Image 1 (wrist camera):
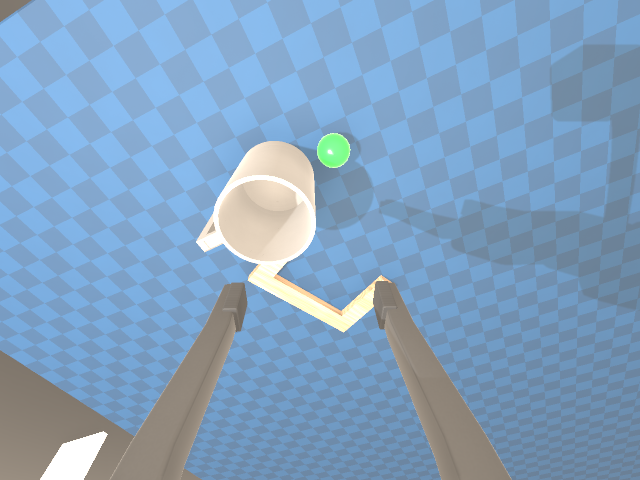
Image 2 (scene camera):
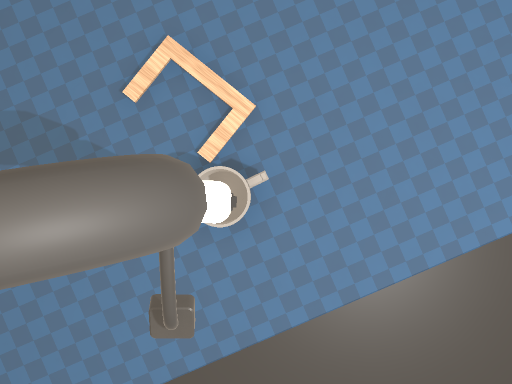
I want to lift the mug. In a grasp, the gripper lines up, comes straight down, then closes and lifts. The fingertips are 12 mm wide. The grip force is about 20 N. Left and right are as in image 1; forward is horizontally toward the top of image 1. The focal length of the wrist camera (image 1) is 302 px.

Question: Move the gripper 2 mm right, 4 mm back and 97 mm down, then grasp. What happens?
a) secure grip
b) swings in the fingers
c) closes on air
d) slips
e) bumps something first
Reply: a

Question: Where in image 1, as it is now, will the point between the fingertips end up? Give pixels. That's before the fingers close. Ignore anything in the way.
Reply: [312, 215]

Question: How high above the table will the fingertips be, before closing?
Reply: 85 mm

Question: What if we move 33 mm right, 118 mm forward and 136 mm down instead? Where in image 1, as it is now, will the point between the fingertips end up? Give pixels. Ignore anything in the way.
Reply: [353, 35]

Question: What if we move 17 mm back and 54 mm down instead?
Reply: [310, 259]
